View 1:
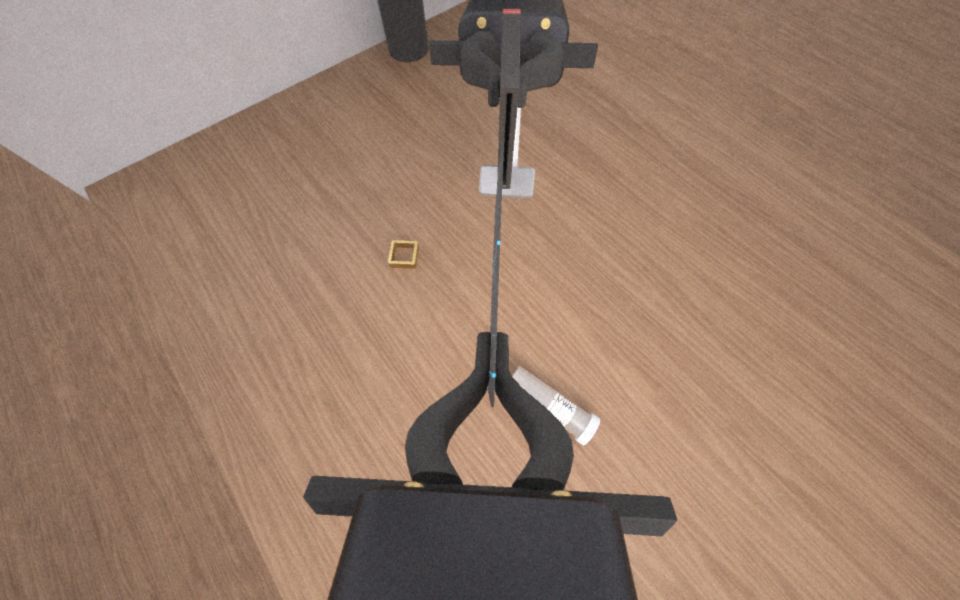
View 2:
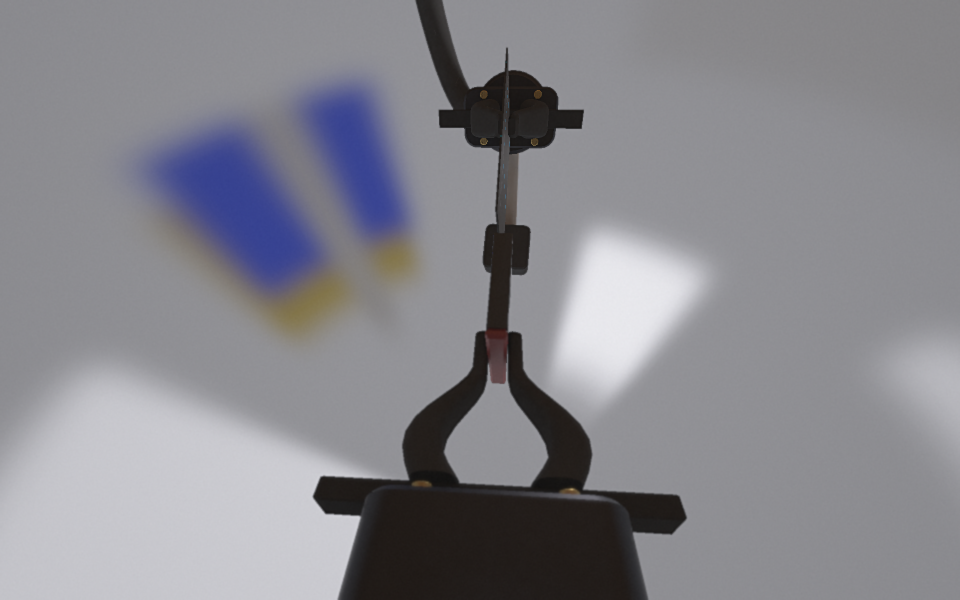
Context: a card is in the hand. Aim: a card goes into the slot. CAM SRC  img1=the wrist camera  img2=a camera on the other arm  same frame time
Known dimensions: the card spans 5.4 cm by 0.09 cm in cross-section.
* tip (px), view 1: [498, 180]
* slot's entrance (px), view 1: [506, 147]
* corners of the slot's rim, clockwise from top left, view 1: [506, 95], [511, 95], [505, 185], [502, 185]
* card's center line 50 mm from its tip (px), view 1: [493, 301]
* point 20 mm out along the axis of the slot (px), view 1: [505, 188]
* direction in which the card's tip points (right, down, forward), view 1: [0.04, -0.99, 0.15]
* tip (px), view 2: [499, 244]
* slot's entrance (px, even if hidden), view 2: [503, 276]
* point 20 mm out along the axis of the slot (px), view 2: [505, 237]
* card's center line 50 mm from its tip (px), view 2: [504, 153]
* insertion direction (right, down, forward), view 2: [-0.09, 0.90, -0.43]
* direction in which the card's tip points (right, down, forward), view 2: [-0.07, 0.95, -0.32]
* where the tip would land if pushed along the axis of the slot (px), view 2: [496, 278]
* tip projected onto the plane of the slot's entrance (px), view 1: [499, 143]

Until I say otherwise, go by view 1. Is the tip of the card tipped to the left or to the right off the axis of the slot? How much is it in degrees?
0°

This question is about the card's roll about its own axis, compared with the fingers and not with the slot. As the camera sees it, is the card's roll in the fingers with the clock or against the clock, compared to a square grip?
with the clock

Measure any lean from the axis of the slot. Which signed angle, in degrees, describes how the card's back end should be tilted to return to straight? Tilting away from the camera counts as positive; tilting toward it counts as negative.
-7°

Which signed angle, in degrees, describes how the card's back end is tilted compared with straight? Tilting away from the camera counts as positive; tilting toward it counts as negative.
+7°

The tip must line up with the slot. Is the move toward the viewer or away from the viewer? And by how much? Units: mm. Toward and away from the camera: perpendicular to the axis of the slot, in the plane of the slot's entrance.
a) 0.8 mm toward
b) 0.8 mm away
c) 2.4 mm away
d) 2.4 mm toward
c

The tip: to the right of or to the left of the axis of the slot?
left

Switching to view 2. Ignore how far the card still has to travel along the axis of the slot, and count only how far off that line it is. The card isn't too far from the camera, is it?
Yes, it is.

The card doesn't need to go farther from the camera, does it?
No, it doesn't.
